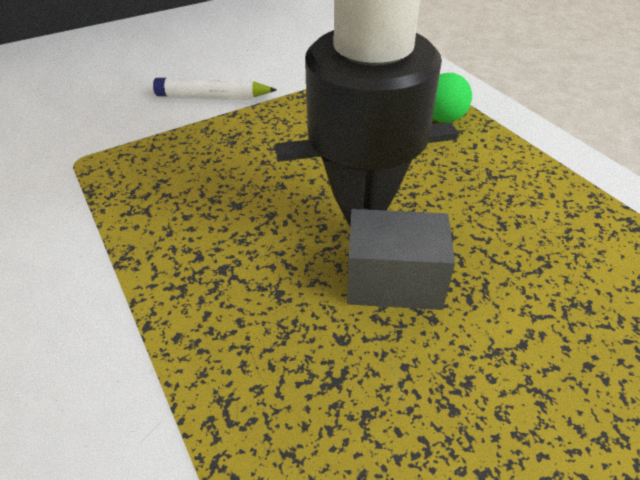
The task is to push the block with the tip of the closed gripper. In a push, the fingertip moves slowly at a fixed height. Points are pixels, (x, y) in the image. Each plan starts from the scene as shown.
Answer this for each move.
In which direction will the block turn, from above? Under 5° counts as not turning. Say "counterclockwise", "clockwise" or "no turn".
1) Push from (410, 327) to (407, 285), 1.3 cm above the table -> counterclockwise
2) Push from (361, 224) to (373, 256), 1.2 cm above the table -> counterclockwise
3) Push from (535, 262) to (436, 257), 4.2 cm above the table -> clockwise
